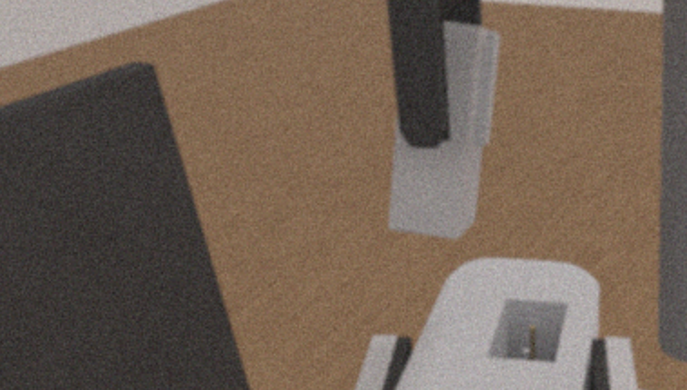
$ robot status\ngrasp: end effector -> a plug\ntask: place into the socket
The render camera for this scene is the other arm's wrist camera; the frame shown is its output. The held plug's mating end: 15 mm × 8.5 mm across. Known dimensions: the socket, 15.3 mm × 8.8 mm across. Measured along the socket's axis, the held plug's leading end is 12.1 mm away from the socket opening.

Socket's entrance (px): (529, 329)

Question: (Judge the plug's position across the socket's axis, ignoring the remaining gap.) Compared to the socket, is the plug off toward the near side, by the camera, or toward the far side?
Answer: Toward the far side, 6.3 mm.

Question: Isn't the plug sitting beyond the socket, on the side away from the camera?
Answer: Yes

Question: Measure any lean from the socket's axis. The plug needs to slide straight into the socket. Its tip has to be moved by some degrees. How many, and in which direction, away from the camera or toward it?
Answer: 16 degrees, away from the camera.

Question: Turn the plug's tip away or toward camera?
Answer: away
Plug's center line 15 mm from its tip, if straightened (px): (425, 109)
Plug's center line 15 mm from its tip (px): (444, 104)

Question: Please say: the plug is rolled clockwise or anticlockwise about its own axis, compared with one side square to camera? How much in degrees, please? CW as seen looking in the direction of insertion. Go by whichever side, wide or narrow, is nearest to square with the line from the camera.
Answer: 9° clockwise
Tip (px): (434, 226)
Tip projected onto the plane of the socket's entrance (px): (440, 308)
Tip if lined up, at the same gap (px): (528, 245)

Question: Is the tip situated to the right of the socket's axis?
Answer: No

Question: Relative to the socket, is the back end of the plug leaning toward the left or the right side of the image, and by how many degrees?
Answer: Toward the right side, 8 degrees

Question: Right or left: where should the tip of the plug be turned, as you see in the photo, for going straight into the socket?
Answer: right
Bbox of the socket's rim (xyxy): [486, 298, 568, 362]
